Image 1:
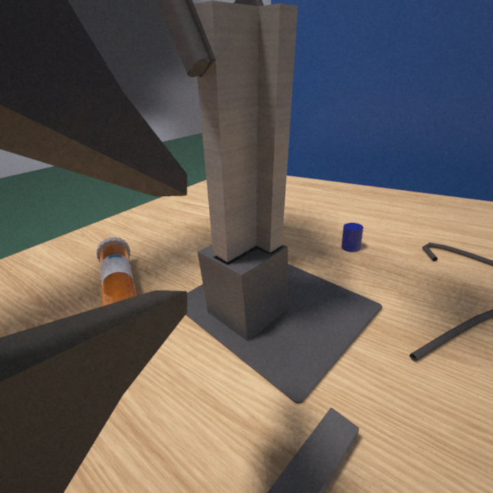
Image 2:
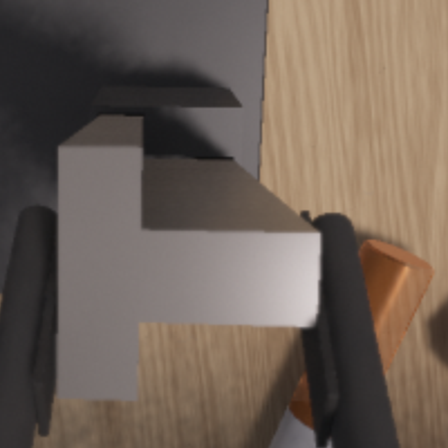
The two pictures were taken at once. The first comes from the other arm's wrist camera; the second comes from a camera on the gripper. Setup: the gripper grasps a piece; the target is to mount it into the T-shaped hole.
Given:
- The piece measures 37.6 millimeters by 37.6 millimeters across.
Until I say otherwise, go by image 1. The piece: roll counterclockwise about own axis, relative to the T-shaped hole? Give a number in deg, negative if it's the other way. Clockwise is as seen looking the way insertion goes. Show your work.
Across its tip, its midline runs from (220, 257) to (261, 234)
Matched to the T-shaped hole, that would run from (219, 257) to (261, 234)
So it's rolled about 0°
Answer: 0

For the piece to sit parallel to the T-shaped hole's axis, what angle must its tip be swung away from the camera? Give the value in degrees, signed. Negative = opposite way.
-5
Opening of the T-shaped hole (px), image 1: (242, 249)
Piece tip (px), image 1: (241, 245)
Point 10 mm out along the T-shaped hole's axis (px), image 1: (241, 235)
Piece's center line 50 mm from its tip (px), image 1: (239, 171)
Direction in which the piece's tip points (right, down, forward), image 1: [0.01, 0.84, 0.55]
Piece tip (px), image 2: (166, 183)
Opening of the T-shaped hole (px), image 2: (164, 181)
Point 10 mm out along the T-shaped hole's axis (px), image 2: (164, 189)
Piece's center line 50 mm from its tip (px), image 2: (171, 207)
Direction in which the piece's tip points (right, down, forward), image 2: [0.06, -0.13, 0.99]
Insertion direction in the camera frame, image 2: [0.08, -0.23, 0.97]
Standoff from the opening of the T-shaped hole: 3.1 mm
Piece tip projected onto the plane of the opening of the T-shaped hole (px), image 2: (166, 181)
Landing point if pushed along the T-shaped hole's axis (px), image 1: (242, 249)

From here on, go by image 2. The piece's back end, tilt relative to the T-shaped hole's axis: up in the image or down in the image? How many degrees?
Up, 6°

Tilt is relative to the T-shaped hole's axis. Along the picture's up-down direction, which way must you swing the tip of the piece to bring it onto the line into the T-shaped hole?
Upward
